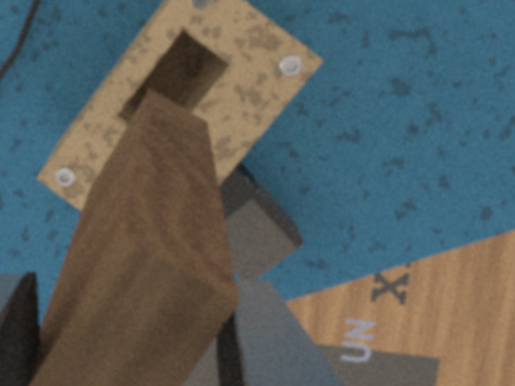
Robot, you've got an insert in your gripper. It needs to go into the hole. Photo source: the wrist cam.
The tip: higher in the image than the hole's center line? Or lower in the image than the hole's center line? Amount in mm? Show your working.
Tip at (146, 157), hole at (172, 91)
Gap along the axis ≈ 22.1 mm
Pushed straight in, it lands at (150, 128)
Its miss has a component of 37.9 px toward the bottom of the picture
Scale that way ≈ 3.88 px/mm
Offset = 37.9 / 3.88 = 9.8 mm
So: Lower, 9.8 mm
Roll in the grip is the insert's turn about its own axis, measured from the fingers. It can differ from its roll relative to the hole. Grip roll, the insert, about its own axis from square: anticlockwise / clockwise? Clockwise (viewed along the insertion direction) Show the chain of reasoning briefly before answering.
Across its tip, its midline runs from (118, 141) to (175, 173)
Square in the fingers, that would run from (114, 157) to (179, 157)
So it's rolled about 31° clockwise
So: Clockwise
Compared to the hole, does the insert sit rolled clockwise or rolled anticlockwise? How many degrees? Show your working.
Across its tip, its midline runs from (118, 141) to (175, 173)
Matched to the hole, that would run from (120, 138) to (172, 176)
So it's rolled about 7° anticlockwise
So: Anticlockwise, 7°
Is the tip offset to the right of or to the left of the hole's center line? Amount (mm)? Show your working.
Tip at (146, 157), hole at (172, 91)
Gap along the axis ≈ 22.1 mm
Pushed straight in, it lands at (150, 128)
Its miss has a component of 21.1 px to the left
Scale that way ≈ 4.02 px/mm
Offset = 21.1 / 4.02 = 5.2 mm
So: Left, 5.2 mm
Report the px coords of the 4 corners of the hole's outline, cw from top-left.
(182, 29), (230, 65), (162, 150), (116, 116)
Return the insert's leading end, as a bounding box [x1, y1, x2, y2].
[88, 88, 207, 223]
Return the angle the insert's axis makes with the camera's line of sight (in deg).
19°
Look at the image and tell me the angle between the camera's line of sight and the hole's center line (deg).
13°
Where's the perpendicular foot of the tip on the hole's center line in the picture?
(171, 114)
